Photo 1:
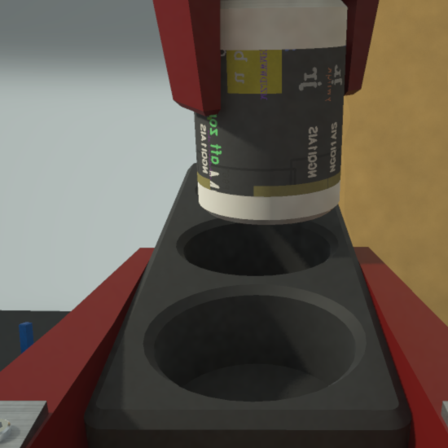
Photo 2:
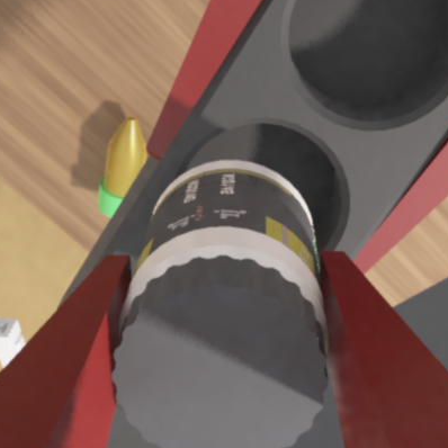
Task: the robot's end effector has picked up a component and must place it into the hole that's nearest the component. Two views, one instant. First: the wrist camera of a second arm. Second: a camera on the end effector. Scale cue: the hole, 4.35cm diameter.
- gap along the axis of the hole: 8.4 mm
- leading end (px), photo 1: x=269, y=204
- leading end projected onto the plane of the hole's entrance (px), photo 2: x=232, y=224
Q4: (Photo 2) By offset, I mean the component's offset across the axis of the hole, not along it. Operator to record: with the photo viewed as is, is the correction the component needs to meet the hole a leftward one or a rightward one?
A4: Rightward
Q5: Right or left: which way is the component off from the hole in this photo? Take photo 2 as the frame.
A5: It's off to the left.
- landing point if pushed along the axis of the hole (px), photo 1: x=269, y=230
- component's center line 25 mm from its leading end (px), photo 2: x=228, y=277
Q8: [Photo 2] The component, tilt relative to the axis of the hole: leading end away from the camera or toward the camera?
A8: toward
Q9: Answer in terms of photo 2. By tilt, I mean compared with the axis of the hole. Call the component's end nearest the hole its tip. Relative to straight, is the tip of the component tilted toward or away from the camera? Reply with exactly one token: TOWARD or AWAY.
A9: TOWARD
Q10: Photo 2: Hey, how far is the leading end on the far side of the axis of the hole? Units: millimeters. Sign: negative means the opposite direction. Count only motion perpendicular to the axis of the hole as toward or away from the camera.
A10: +5.2
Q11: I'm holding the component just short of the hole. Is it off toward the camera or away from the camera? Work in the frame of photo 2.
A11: It's off away from the camera.
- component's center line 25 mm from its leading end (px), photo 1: x=268, y=120
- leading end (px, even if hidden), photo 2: x=231, y=235
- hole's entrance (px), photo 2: x=260, y=205
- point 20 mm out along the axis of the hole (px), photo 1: x=256, y=175
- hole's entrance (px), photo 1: x=257, y=241
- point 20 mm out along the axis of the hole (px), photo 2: x=261, y=232
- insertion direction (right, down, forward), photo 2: [0.02, -0.40, 0.92]
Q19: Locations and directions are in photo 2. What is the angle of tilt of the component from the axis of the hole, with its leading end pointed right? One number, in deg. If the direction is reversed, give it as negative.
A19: +0.9
